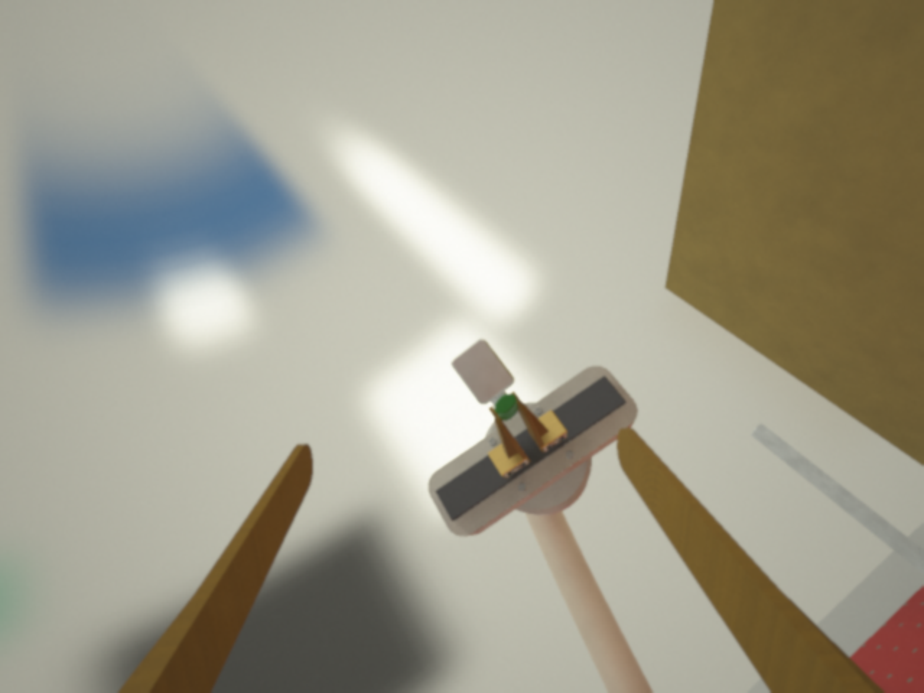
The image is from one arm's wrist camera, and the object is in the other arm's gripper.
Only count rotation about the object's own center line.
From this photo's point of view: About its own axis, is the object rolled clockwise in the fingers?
No
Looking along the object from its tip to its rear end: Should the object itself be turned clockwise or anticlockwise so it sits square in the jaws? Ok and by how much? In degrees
Clockwise, 6°
